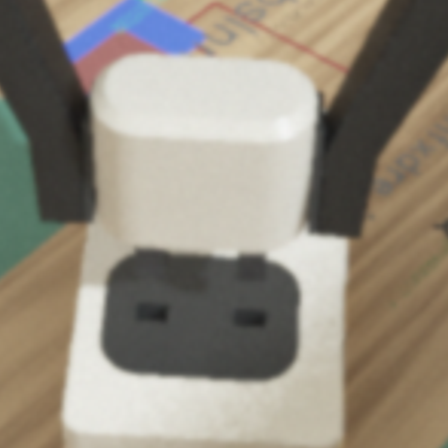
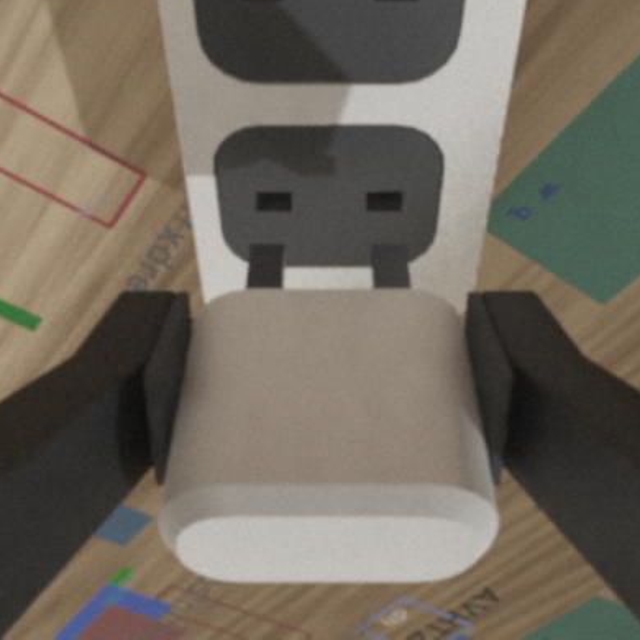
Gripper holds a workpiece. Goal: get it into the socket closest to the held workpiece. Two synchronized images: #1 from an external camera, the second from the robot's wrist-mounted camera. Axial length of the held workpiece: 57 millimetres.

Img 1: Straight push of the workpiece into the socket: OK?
Yes. It's lined up and straight, so guide it straight in.
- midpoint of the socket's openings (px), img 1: [200, 315]
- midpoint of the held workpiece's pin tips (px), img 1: [201, 272]
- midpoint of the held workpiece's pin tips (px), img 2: [328, 250]
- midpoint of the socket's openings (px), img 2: [329, 201]
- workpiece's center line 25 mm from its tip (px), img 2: [328, 354]
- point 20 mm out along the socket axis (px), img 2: [329, 270]
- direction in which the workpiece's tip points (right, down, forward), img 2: [0.00, -0.66, 0.76]
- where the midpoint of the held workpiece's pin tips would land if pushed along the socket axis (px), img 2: [328, 200]
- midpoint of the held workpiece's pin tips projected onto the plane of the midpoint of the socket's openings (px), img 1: [200, 314]
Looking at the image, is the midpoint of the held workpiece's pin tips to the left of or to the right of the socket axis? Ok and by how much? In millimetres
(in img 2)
0.2 mm left
